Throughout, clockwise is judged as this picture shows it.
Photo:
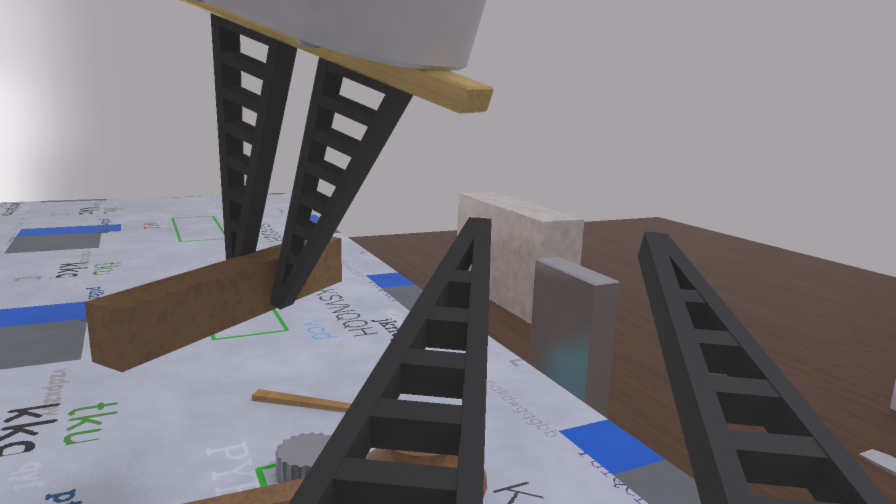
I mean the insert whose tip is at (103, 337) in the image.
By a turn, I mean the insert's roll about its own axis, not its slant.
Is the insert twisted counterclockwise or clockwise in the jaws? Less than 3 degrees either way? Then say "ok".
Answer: counterclockwise
